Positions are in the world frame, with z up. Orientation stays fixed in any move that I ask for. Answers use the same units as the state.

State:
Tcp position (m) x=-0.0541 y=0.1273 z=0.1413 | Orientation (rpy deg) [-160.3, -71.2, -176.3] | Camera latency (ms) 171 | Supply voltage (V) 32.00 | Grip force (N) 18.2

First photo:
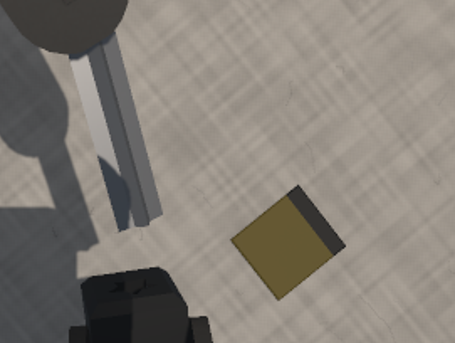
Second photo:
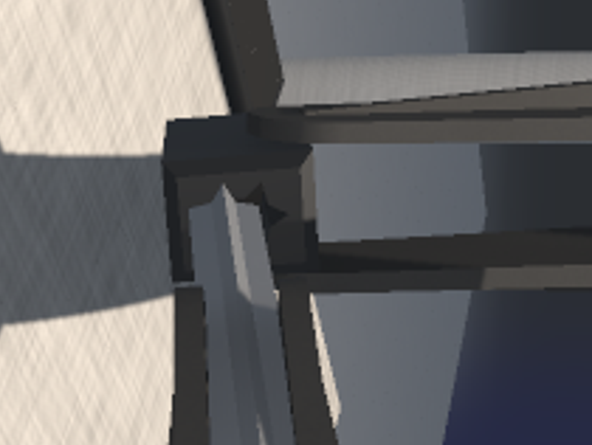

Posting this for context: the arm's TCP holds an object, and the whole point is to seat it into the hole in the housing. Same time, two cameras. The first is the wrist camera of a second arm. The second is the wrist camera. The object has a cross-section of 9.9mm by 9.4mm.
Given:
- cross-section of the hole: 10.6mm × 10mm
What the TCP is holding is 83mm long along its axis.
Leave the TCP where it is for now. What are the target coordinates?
x=-0.0541 y=0.1273 z=0.1413
